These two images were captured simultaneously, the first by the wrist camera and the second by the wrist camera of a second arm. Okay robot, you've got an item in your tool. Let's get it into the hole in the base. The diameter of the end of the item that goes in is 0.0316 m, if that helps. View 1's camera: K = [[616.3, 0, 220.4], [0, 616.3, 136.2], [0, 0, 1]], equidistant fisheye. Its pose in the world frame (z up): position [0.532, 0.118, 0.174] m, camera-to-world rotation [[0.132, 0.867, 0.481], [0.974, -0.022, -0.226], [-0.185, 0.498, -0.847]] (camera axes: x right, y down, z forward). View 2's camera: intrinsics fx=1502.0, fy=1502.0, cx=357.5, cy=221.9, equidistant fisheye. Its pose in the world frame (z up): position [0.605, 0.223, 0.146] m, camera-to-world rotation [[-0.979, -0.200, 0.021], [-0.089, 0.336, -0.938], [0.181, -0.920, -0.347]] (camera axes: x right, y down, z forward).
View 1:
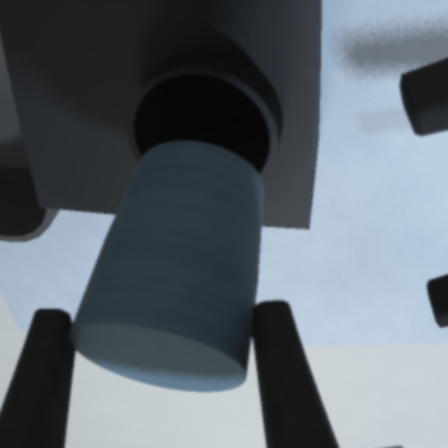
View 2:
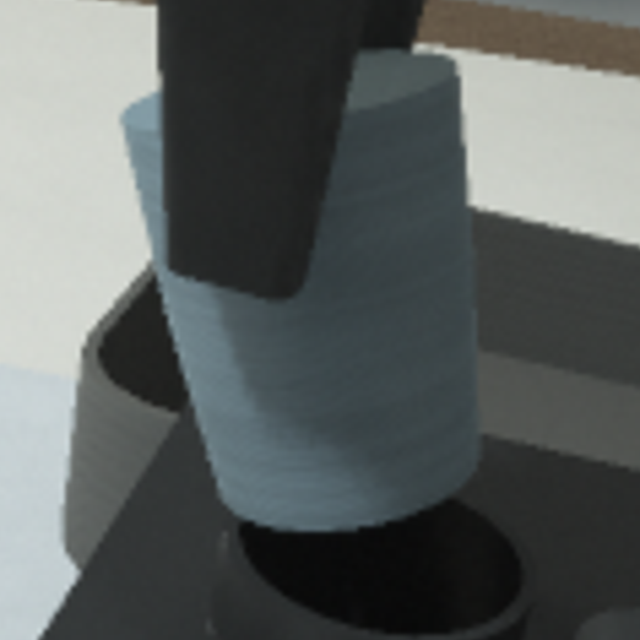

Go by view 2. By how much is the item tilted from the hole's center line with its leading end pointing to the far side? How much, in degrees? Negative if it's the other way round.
-2
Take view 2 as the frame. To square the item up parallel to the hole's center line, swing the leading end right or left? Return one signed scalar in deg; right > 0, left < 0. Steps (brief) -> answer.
Leading end at (349, 467)
20 mm back along its center line: (320, 290)
If it were straight, that would be at (384, 297)
The difference has a component of 64.2 px left
At about 9.9 px/mm, that's 64.2 / 9.9 = 6.5 mm
Its back end leans asin(6.5 / 20) = 19° that way, so its leading end points right
Final answer: -19
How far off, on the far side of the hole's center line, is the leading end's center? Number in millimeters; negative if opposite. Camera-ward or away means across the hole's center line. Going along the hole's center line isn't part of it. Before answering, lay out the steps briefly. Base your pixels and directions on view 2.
View 2: leading end at (349, 467), hole at (382, 548)
View 1: leading end at (200, 183), hole at (200, 138)
Let g be the gap along the axis, d the offset away from view 2's camera, and s the offset to the right in view 2
s ≈ -5.4 mm
In view 2 it looks 7.6 mm out along the axis: 0.85 g + 0.53 d + 0.01 s = 7.6
In view 1 it looks 3.7 mm across the axis (right is positive): -0.89 d - 0.45 s = 3.7
Solving: g = 9.9 mm, d = -1.4 mm
Final answer: -1.4
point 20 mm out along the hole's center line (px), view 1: (179, 188)
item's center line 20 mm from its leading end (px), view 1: (180, 263)
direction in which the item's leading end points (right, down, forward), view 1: [0.18, -0.75, 0.63]
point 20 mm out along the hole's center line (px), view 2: (418, 389)
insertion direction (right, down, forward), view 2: [-0.18, 0.92, 0.35]
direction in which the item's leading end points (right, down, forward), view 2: [0.14, 0.95, 0.28]
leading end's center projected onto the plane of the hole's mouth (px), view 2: (332, 544)
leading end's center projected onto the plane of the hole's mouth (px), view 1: (209, 158)
